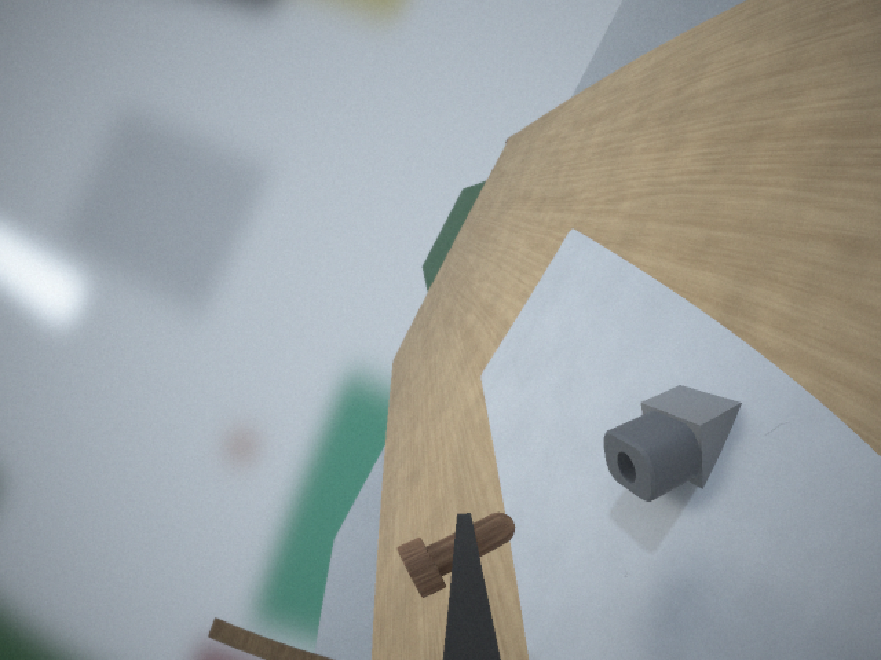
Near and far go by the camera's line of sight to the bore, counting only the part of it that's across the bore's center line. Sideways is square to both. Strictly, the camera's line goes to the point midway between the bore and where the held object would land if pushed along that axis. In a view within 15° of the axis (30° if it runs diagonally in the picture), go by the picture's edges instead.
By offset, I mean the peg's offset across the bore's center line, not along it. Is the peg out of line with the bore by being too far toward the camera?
Yes

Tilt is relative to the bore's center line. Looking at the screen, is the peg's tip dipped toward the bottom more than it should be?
No

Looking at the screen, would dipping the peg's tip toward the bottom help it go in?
Yes

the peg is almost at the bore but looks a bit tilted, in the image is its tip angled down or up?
its tip is angled up.

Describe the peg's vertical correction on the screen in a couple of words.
Move it up

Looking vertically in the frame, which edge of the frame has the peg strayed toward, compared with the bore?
The bottom edge

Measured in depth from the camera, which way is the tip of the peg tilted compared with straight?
Away from the camera
